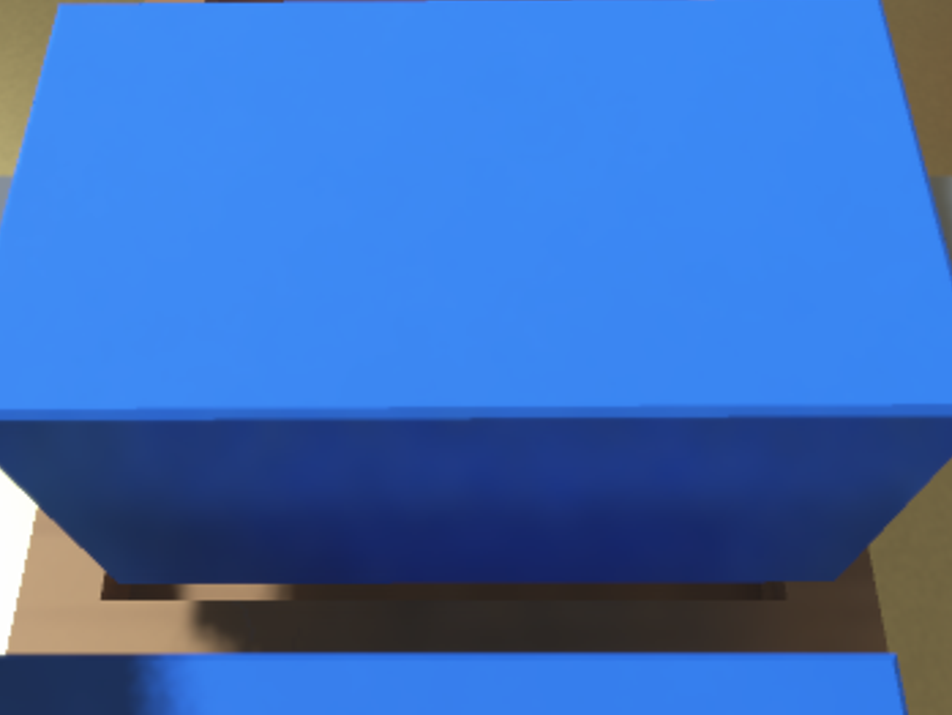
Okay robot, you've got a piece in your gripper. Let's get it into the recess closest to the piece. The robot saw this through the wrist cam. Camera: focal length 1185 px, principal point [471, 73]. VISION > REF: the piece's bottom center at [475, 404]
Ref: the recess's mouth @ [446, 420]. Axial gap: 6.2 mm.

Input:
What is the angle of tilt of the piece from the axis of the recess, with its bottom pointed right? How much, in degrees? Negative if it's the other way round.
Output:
1

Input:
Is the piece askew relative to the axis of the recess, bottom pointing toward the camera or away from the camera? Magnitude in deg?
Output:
0°

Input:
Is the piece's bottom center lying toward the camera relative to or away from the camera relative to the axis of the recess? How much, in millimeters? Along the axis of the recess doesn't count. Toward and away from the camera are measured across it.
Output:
1.2 mm toward

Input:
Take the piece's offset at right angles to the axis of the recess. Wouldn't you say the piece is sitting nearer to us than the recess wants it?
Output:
Yes

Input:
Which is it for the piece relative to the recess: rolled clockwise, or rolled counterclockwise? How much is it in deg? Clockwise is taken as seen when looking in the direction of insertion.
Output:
0°
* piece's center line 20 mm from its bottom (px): [470, 277]
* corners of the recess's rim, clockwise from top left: [157, 269], [738, 269], [787, 599], [99, 599]
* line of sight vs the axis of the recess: 20°
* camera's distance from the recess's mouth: 9.4 cm
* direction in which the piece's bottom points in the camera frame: [0.01, 0.59, 0.81]
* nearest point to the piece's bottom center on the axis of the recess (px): [444, 389]
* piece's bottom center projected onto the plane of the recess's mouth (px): [475, 435]
